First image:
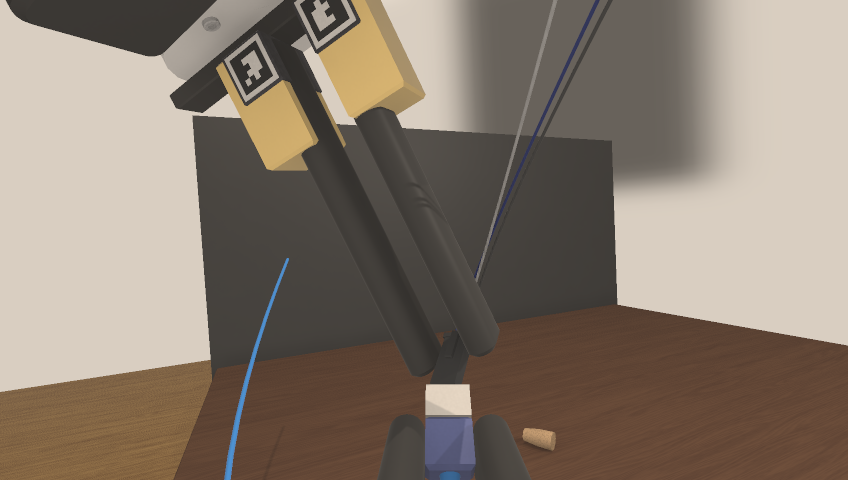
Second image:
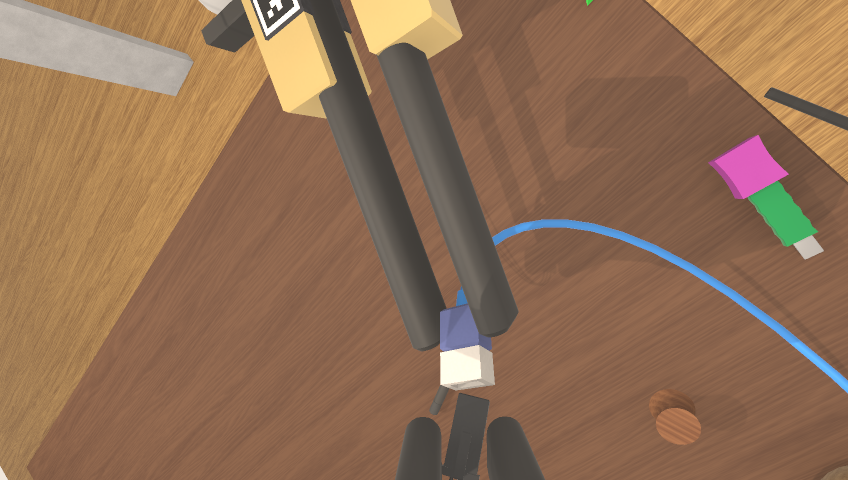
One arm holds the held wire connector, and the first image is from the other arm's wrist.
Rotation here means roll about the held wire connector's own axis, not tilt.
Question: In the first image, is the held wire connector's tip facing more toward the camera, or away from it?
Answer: toward

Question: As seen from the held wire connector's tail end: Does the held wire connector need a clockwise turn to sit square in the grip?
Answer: yes
